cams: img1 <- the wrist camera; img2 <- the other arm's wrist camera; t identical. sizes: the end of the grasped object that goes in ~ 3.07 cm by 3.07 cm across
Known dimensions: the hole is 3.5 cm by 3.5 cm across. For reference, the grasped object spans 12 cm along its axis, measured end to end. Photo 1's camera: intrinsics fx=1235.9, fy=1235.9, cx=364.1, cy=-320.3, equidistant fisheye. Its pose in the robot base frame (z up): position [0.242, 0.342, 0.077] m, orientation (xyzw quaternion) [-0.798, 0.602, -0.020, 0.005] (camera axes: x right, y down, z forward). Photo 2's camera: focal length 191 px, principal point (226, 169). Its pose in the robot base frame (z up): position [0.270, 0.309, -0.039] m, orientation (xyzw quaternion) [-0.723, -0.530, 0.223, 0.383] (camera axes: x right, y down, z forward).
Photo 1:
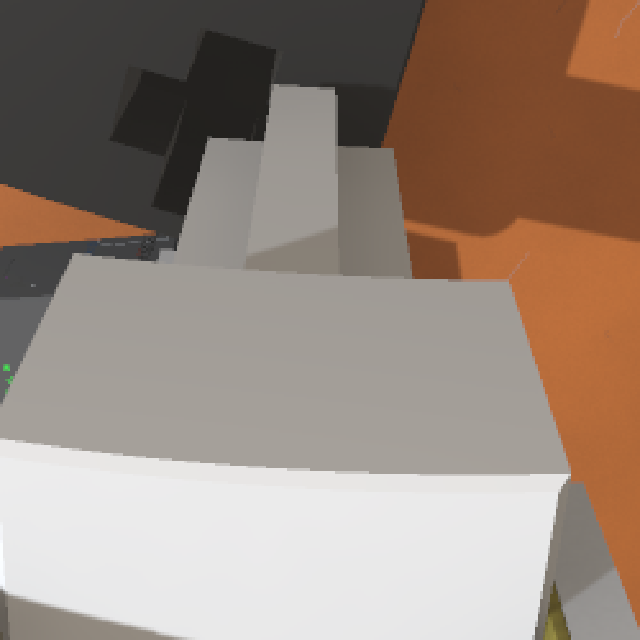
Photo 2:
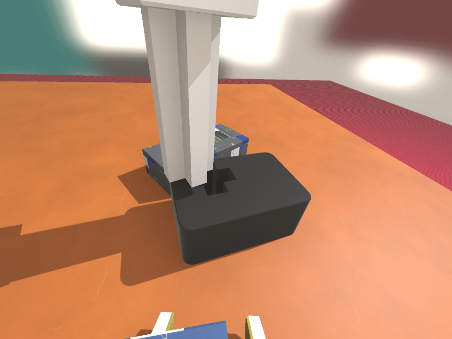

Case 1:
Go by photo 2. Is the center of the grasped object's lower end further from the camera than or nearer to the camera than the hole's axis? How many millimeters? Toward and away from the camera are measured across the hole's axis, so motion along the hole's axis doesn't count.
3 mm nearer
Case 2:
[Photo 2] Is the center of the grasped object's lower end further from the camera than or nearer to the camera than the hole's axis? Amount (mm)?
3 mm nearer
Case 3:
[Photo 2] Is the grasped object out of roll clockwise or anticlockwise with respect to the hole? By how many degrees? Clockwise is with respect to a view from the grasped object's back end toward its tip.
12 degrees anticlockwise
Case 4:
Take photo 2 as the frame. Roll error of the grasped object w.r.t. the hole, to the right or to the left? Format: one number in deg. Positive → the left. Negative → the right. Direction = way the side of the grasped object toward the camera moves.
-12
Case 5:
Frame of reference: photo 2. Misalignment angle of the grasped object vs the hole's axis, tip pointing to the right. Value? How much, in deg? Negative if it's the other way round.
0
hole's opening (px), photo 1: (215, 131)
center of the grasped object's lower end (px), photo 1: (299, 172)
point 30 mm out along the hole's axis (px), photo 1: (197, 195)
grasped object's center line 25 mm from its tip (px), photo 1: (295, 231)
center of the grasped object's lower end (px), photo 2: (189, 171)
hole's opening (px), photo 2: (210, 177)
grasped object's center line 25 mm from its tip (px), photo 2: (188, 138)
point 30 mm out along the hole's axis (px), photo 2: (212, 140)
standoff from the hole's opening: 8 mm
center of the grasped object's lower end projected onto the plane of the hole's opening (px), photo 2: (189, 180)
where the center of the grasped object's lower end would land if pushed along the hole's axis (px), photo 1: (300, 156)
